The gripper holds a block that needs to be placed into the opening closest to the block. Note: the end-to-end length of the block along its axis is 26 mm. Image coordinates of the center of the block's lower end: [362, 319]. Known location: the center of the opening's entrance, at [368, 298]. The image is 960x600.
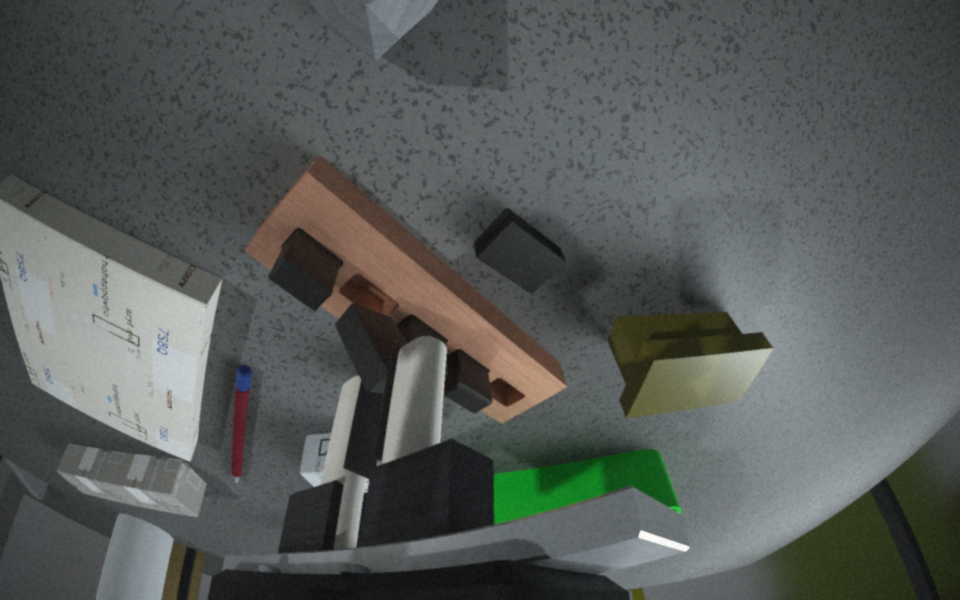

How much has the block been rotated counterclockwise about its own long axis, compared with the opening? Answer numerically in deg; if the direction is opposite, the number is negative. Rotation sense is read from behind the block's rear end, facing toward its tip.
0
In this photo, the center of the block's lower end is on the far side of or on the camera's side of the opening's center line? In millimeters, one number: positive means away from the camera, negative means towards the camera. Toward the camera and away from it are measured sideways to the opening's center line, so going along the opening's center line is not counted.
-1
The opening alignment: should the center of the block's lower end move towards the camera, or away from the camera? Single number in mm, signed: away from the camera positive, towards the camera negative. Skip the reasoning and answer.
1
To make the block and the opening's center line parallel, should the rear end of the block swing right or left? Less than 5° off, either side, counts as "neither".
Left
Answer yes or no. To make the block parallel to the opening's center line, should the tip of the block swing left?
No
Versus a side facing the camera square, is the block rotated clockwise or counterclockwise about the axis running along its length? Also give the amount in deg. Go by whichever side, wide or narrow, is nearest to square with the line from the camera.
Counterclockwise, 31°
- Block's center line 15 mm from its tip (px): [382, 355]
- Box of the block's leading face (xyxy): [336, 303, 388, 334]
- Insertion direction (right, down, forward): [-0.09, -0.63, 0.77]
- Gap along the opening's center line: 12 mm
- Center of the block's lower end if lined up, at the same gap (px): [364, 322]
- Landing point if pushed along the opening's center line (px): [367, 295]
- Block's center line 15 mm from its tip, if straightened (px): [356, 356]
